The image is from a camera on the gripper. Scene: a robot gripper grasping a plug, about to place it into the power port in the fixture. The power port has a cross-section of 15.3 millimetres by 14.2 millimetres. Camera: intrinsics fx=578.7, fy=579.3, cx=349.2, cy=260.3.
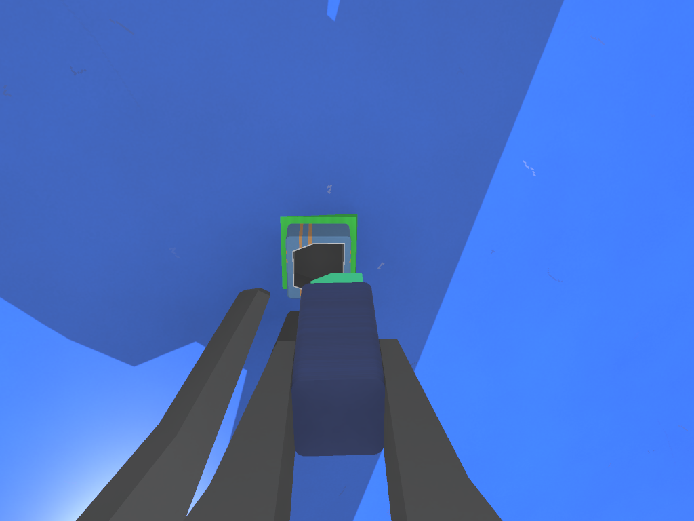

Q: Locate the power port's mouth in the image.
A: (318, 268)
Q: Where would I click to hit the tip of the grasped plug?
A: (336, 297)
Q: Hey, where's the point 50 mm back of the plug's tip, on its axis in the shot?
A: (338, 416)
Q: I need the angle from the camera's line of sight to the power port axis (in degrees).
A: 24°
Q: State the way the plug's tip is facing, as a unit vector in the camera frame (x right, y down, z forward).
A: [-0.03, -0.41, 0.91]
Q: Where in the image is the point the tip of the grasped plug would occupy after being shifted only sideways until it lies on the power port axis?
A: (318, 284)
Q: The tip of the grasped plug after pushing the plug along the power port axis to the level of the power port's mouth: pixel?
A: (335, 281)
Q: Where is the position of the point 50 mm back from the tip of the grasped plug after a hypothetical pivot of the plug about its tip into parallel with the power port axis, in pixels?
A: (344, 414)
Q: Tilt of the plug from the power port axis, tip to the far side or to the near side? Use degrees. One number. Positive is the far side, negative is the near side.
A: 0
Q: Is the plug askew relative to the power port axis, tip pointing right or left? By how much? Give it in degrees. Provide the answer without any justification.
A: Right, 1°
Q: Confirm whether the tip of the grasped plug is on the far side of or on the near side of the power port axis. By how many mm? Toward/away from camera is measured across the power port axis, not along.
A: Far side, 4 mm
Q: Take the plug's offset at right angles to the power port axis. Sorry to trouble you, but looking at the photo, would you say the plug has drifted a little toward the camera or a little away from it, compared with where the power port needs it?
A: away
